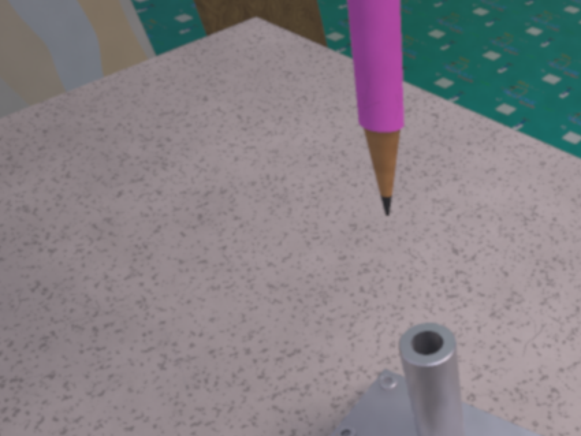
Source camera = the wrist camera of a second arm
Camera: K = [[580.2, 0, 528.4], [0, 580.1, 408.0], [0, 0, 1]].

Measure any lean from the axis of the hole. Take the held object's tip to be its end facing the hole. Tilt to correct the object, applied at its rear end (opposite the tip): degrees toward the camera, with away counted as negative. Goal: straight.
8°
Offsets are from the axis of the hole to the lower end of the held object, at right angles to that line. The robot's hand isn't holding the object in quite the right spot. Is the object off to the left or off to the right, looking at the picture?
It's off to the left.
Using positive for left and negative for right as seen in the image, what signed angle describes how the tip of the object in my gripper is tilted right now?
6°
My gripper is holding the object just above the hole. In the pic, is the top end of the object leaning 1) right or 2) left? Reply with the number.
1
